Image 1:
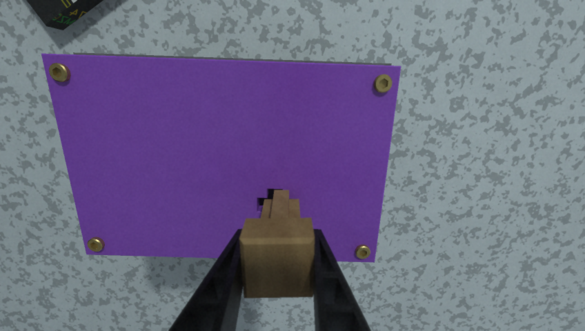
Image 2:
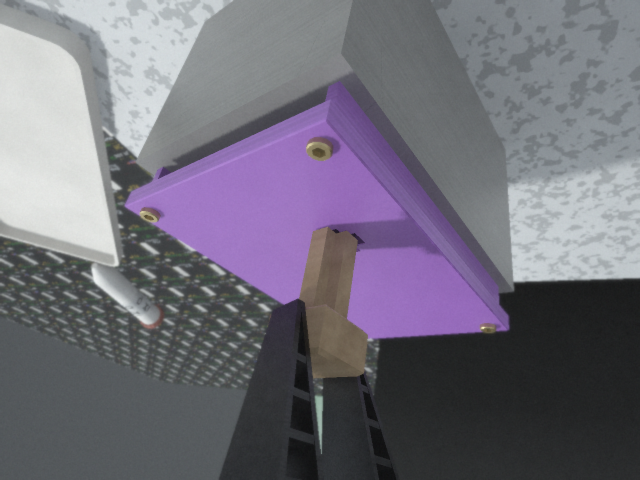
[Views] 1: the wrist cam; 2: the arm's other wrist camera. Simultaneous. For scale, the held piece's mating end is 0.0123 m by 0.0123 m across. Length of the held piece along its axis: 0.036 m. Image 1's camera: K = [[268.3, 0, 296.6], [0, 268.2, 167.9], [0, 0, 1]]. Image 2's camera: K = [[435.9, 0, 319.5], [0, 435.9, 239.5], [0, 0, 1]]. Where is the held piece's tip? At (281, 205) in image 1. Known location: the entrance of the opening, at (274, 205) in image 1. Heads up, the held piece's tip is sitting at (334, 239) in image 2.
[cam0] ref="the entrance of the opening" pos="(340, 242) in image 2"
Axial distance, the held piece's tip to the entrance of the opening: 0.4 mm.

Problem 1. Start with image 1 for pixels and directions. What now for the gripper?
Shift the held piece 2.6 mm left and 0.7 mm farther from the camera. Then push it straight in.
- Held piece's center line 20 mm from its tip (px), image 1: (279, 235)
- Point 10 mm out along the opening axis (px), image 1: (272, 218)
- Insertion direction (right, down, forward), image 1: [0.00, -0.29, 0.96]
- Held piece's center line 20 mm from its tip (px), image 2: (322, 305)
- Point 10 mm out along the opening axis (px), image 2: (335, 274)
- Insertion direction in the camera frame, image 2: [0.17, -0.85, 0.50]
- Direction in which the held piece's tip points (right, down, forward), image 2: [0.16, -0.83, 0.53]
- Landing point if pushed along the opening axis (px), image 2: (334, 238)
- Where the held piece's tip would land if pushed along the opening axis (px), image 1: (281, 204)
